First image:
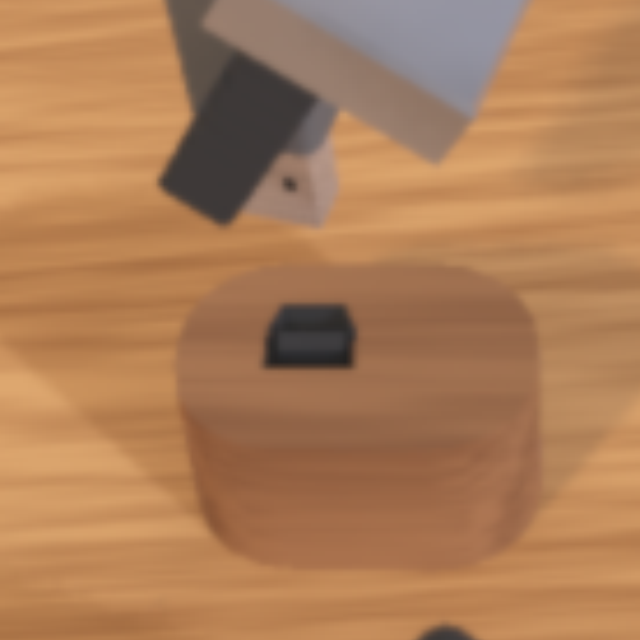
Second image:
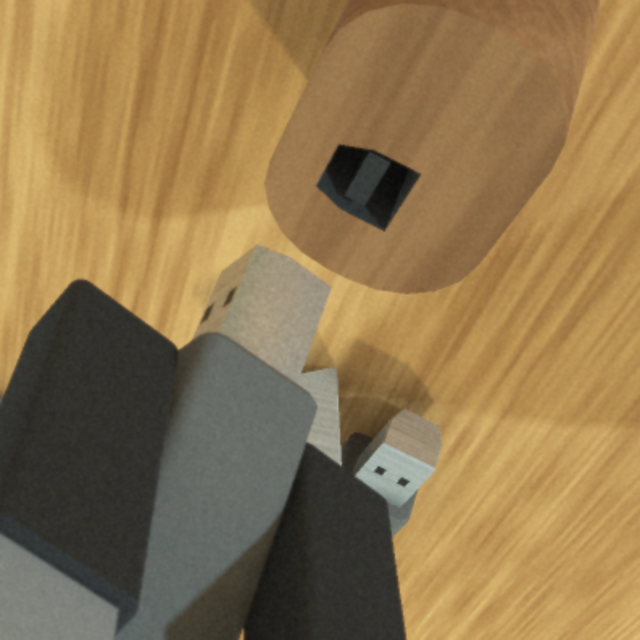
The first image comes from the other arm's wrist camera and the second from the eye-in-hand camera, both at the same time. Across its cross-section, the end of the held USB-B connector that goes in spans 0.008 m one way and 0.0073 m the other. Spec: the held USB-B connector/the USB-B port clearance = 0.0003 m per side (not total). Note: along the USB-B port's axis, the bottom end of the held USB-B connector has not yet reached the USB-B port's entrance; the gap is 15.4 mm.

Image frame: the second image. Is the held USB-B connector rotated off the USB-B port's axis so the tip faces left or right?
Left
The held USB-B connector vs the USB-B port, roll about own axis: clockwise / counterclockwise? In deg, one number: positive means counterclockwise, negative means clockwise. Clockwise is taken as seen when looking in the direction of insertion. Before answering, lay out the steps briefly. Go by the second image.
Across its tip, its midline runs from (239, 256) to (305, 303)
Matched to the USB-B port, that would run from (234, 262) to (310, 297)
So it's rolled about 17° clockwise
So: -17
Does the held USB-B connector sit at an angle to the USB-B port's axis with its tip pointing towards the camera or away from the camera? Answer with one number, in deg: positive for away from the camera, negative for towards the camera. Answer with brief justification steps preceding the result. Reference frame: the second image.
If it were straight, the held USB-B connector would be seen about 49° from end-on
It's seen about 52° from end-on
Its tail end leans 52 - 49 = 3° away from the camera, so its tip points towards the camera
So: -3
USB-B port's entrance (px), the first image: (310, 335)
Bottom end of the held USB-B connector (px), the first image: (295, 192)
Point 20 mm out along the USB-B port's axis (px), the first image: (292, 190)
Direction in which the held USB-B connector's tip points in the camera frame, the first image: [0.17, 0.62, 0.76]
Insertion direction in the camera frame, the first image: [0.12, 0.66, 0.74]
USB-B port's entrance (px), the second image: (364, 184)
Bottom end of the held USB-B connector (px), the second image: (272, 279)
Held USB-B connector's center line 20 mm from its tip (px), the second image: (197, 469)
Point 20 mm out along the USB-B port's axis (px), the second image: (301, 336)
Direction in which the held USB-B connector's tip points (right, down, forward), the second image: [0.29, -0.77, 0.58]
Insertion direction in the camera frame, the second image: [0.31, -0.72, 0.61]
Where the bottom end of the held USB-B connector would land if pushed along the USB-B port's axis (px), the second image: (324, 168)
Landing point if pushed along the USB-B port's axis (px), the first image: (308, 302)
